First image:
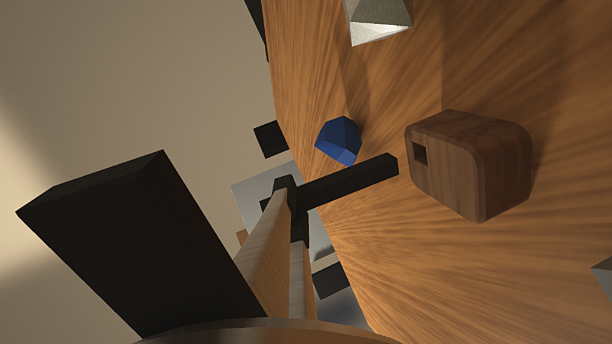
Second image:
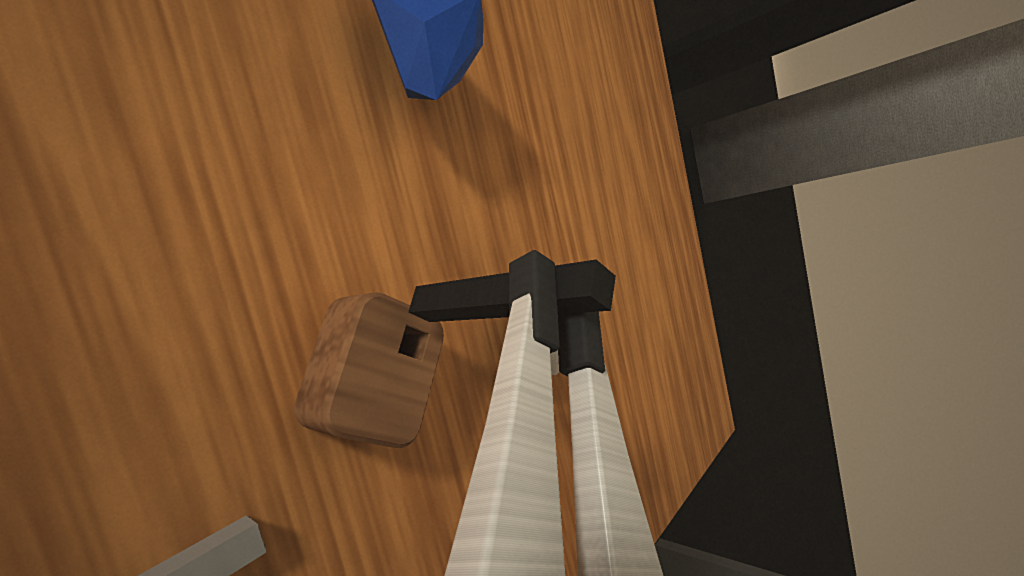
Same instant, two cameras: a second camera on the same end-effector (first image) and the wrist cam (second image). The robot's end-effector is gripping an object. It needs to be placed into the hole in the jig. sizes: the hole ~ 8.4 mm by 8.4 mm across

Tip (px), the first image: (393, 163)
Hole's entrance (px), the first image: (419, 153)
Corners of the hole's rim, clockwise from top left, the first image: (411, 141), (425, 147), (427, 166), (414, 159)
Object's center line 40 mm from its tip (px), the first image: (308, 196)
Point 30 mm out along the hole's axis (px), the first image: (352, 183)
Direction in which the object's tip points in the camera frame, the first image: [0.93, -0.35, 0.14]
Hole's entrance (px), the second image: (414, 343)
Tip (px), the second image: (422, 304)
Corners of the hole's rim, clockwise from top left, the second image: (406, 325), (429, 334), (421, 360), (398, 352)
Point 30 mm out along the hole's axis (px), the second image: (482, 342)
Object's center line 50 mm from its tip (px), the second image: (565, 289)
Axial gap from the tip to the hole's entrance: 0.007 m
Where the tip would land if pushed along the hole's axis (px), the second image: (409, 305)
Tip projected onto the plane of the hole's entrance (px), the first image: (406, 157)

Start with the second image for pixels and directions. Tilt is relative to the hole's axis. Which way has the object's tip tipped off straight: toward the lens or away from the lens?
Toward the lens, by 2°.

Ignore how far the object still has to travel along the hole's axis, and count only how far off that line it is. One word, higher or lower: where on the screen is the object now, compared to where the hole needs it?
higher

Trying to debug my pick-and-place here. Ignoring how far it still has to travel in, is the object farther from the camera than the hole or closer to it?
Closer

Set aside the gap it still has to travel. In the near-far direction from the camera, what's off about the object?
It's too near the camera.

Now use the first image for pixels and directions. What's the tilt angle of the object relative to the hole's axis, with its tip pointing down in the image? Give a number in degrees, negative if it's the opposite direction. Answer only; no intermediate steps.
+2

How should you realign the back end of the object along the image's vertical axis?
Tilt it down

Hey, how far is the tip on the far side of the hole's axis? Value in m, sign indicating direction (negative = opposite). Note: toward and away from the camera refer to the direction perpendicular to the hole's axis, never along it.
+0.011

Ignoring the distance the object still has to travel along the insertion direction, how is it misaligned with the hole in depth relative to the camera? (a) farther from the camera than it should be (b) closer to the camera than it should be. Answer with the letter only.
a
